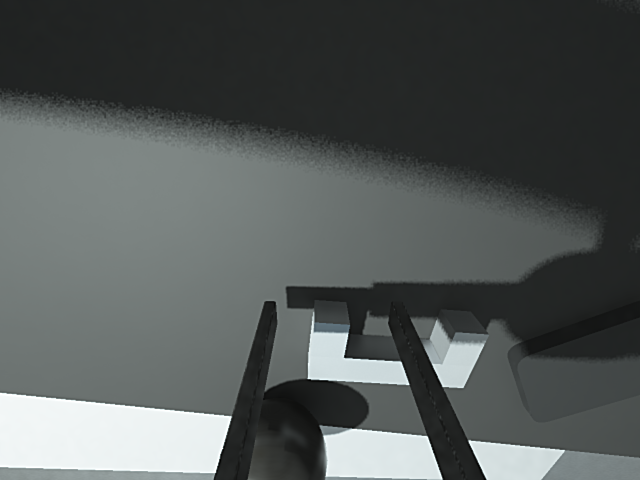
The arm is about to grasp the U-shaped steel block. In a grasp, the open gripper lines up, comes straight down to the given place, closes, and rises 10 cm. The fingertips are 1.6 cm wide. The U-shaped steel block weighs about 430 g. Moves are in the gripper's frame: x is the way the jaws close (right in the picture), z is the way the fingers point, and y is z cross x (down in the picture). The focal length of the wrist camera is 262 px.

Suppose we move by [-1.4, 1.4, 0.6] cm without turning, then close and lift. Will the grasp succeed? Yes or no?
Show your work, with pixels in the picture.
Open fingertips: [257, 323] and [361, 323]
Their height above the table: 0.7 cm
Way in: clear.
The fingers overlap it by 1.2 cm from their tips.
Width at the pads: 1.9 cm
Once gripped, the pads press on it head-on.
Weight: about 430 g
Center of mass: [388, 350], 4.2 cm horizontally from the middle of where it's gripped
The pads can hold that.
Answer: Yes

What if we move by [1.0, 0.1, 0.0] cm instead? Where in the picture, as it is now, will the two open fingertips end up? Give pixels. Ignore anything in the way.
[295, 312] and [406, 312]

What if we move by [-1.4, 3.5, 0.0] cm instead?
[257, 357] and [359, 357]
